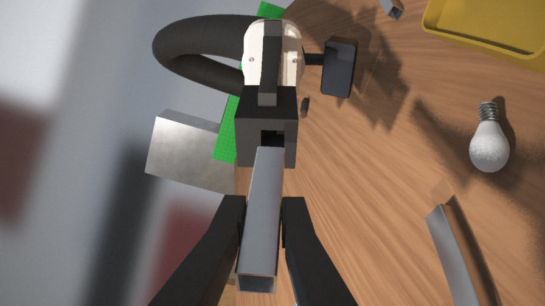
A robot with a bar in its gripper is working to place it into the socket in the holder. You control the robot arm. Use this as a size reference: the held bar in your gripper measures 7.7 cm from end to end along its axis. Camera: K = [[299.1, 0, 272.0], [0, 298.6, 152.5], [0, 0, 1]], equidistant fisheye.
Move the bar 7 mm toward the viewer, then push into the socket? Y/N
No. That move goes the wrong way. Move the bar 7 mm away from the viewer. Then guide it straight in.
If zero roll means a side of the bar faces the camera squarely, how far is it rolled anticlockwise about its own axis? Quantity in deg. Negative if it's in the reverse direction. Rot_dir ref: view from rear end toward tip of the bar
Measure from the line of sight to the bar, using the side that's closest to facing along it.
5
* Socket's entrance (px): (272, 140)
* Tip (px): (271, 158)
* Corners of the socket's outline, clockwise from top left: (260, 129), (285, 130), (284, 150), (260, 149)
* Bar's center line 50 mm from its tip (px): (262, 229)
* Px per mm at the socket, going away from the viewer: 1.3
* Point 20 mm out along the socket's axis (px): (271, 159)
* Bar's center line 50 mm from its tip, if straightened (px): (266, 229)
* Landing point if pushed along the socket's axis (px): (272, 130)
